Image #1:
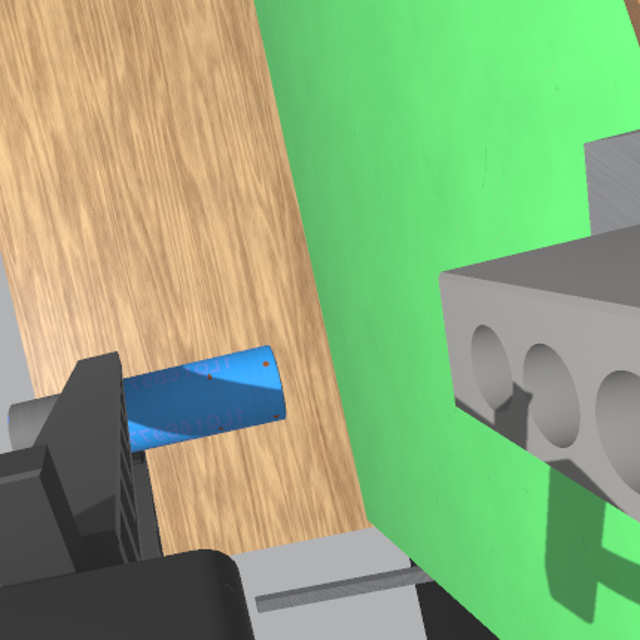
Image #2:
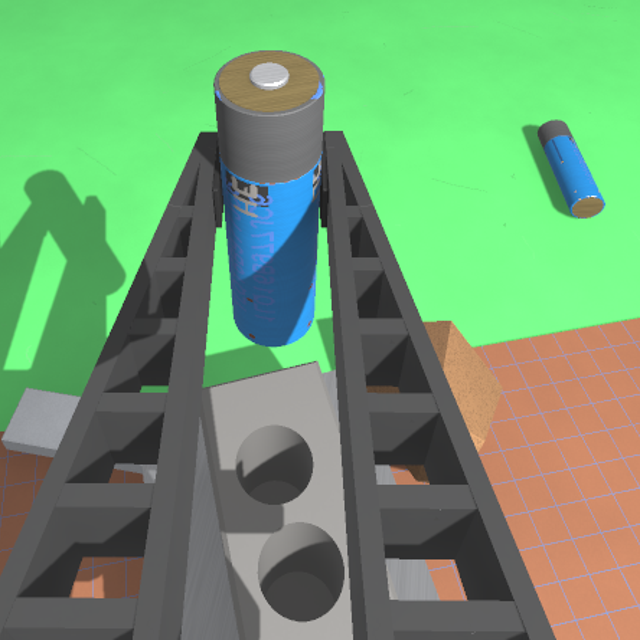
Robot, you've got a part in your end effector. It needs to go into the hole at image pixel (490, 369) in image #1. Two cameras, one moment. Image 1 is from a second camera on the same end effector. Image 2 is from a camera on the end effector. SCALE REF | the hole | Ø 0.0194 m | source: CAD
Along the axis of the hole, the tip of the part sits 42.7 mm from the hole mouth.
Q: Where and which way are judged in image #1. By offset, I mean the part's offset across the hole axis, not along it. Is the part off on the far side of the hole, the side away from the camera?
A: Yes
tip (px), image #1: [277, 381]
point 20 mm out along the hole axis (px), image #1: [395, 390]
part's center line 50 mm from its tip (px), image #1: [77, 427]
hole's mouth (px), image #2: [274, 463]
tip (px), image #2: [273, 311]
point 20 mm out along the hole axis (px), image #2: [273, 424]
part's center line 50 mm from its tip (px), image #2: [270, 147]
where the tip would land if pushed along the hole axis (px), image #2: [275, 405]
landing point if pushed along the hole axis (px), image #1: [461, 340]
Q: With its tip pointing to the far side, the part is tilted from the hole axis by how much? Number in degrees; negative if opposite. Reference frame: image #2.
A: 0
